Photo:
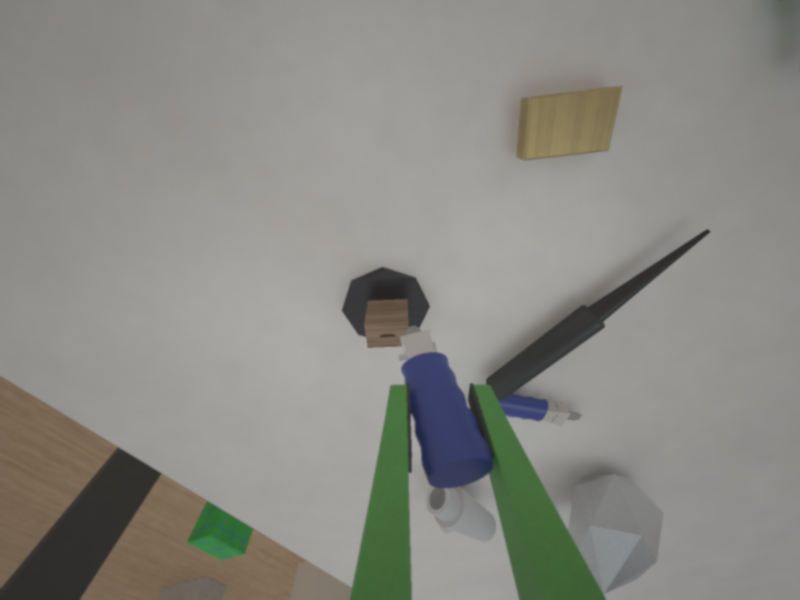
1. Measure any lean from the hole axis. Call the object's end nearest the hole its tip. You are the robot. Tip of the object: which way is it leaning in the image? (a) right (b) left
b
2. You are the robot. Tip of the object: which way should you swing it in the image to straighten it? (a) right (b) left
a
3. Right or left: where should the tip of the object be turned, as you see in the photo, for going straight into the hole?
right
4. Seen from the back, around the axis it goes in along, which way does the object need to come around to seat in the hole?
Clockwise
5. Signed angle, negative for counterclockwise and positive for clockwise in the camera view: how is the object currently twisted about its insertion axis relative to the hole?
-9°
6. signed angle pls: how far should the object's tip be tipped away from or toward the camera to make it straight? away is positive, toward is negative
-6°
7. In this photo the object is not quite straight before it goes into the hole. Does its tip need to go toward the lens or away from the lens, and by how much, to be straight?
Toward the lens, 6°
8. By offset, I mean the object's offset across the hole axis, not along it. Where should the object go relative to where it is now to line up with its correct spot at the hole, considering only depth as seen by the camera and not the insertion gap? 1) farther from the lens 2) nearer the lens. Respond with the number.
1
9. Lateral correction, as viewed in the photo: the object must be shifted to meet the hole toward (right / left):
Left
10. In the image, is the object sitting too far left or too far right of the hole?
Right
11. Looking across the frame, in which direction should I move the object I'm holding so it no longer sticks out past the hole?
To the left.
